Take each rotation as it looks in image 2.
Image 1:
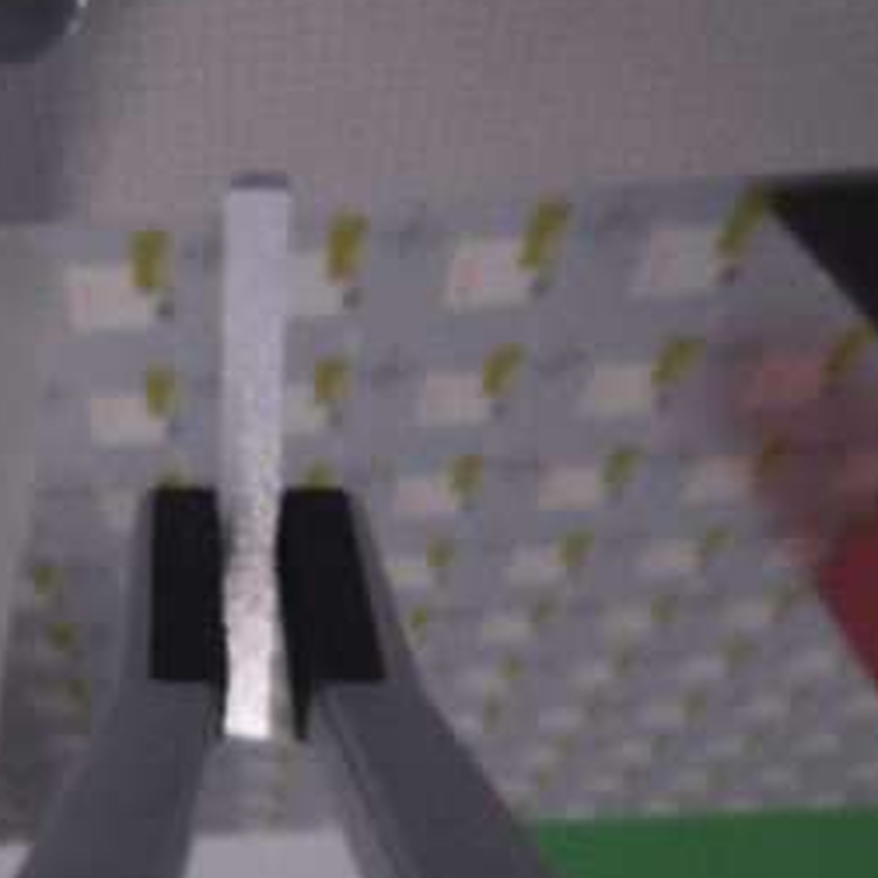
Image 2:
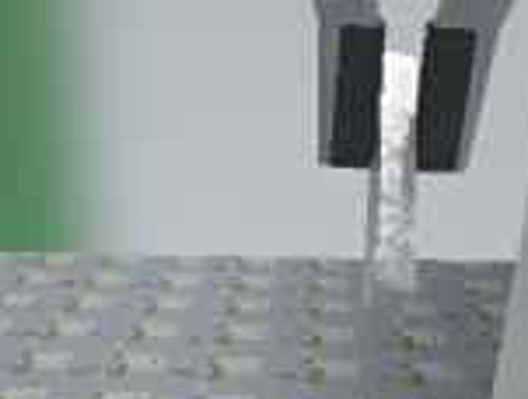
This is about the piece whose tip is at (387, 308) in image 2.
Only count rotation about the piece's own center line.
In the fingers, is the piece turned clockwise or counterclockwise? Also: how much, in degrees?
Clockwise, 8 deg
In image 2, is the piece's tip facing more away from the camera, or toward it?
Toward
